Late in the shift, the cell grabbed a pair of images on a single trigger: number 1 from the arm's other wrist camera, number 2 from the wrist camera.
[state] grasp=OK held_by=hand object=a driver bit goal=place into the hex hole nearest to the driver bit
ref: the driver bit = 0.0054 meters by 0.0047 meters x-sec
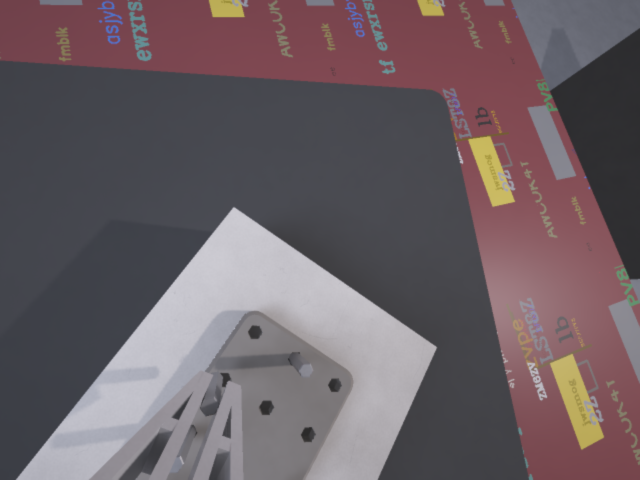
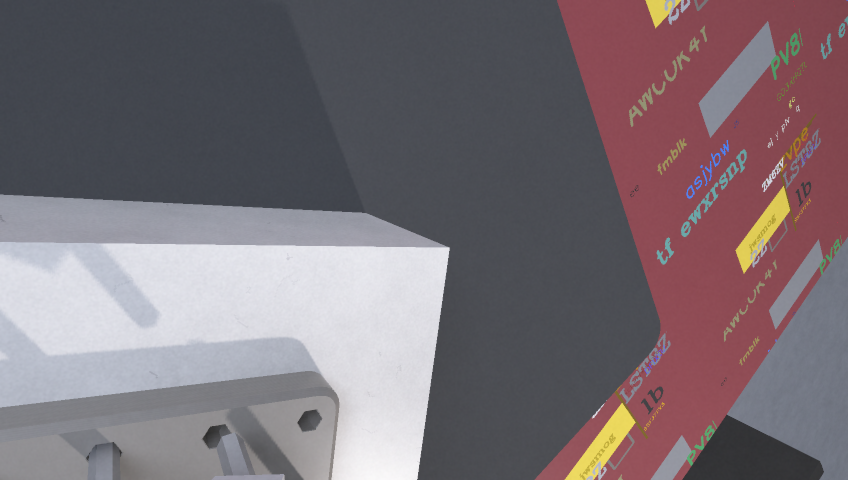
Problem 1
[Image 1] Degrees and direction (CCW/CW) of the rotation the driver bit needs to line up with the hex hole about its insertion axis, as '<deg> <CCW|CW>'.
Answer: 10.7 CW
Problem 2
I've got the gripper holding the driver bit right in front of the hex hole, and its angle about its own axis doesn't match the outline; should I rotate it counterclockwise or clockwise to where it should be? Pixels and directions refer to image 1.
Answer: Rotate it 10.7° clockwise.
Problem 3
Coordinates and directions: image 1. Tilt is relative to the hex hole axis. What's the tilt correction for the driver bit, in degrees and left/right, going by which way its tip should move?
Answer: 2.3° right
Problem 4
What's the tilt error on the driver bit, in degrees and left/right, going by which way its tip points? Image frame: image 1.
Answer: 2.3° left
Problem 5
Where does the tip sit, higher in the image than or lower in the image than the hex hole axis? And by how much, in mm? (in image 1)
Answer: 2.6 mm higher
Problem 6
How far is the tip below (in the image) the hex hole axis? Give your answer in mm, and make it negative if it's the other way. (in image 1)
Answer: -2.6
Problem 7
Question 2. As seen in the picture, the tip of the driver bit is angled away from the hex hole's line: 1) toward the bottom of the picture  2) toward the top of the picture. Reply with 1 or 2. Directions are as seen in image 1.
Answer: 2
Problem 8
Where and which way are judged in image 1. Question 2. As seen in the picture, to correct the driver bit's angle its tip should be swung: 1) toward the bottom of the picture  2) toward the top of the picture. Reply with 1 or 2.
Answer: 1
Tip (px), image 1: [215, 378]
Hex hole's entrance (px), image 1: [223, 380]
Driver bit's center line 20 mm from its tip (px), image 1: [212, 395]
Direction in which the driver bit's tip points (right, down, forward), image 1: [-0.26, 0.18, 0.95]
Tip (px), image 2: [229, 442]
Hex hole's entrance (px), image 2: [217, 436]
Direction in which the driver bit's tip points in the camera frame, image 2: [-0.50, -0.26, 0.83]
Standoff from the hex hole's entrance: 8.8 mm
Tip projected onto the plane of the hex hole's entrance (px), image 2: [222, 421]
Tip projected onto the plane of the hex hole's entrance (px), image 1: [217, 373]
